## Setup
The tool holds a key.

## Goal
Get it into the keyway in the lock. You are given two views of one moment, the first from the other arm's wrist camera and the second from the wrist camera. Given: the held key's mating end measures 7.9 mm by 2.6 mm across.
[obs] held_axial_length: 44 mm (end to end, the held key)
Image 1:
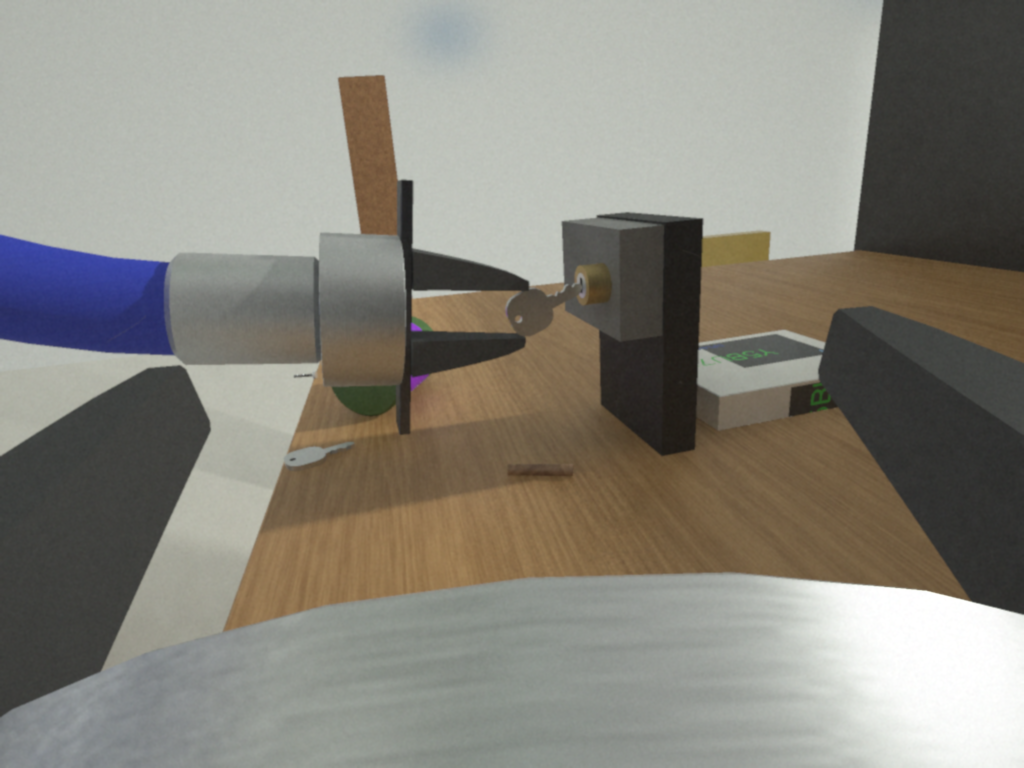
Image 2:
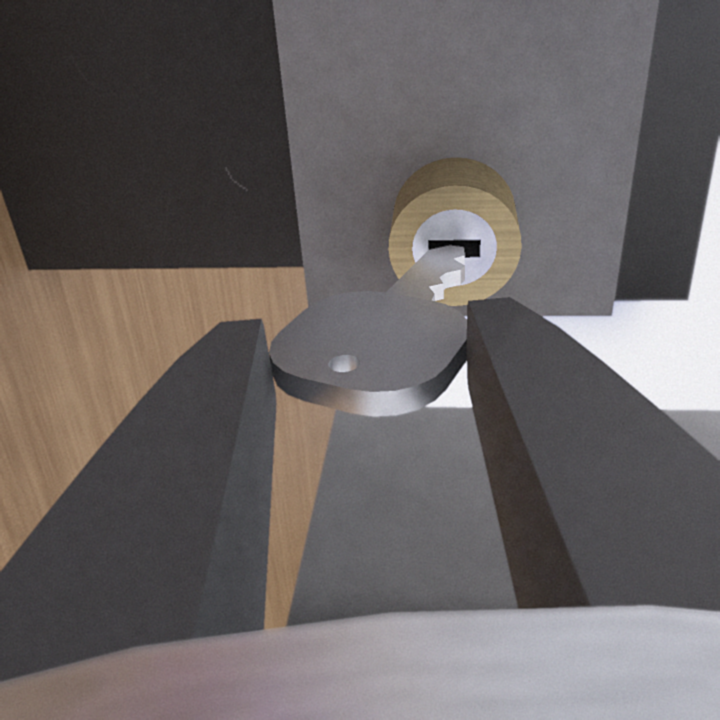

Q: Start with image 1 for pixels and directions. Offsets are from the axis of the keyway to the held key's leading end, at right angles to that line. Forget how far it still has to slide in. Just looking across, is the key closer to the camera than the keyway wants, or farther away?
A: closer
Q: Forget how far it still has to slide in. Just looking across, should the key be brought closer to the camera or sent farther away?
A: farther away
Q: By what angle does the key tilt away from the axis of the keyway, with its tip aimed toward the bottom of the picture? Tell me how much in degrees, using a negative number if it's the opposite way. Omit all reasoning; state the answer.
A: -21
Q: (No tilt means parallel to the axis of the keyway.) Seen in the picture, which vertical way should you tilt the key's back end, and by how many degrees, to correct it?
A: Up, 21°
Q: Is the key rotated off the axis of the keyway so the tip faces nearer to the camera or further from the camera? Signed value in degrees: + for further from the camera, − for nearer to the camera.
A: -6
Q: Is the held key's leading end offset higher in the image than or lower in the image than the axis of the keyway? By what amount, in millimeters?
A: 0.3 mm higher
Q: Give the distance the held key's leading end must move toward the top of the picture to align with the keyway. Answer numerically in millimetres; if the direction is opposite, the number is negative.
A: -0.3
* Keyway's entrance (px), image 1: [581, 285]
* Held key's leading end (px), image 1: [580, 285]
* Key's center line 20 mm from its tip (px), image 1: [549, 301]
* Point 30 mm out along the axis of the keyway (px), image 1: [529, 291]
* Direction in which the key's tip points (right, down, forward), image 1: [0.88, -0.47, 0.05]
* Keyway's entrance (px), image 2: [454, 248]
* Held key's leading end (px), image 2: [456, 253]
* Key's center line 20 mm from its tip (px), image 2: [407, 306]
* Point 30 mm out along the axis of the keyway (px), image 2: [455, 346]
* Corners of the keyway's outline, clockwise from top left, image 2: [428, 239], [480, 239], [480, 257], [428, 258]
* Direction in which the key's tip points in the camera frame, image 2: [0.45, -0.50, 0.74]
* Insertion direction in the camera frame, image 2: [0.10, -0.56, 0.82]
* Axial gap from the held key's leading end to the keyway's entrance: 0.6 mm
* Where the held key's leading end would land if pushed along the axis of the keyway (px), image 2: [456, 251]
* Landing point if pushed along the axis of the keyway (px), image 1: [581, 285]
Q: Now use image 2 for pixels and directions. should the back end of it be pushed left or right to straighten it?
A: right
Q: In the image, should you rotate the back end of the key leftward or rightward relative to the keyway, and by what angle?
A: Rightward, 21°
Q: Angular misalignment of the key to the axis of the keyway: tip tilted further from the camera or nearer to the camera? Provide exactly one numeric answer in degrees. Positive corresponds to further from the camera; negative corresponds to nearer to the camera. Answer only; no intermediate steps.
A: 2
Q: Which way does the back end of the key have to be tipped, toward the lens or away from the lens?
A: Away from the lens
